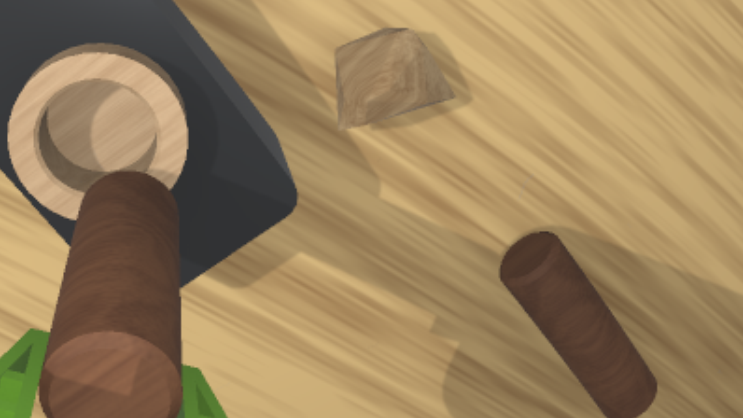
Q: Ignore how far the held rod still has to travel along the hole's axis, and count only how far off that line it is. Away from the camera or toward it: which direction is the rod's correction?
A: Toward the camera.
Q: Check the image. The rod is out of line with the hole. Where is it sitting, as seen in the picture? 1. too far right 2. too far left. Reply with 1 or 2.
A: 1
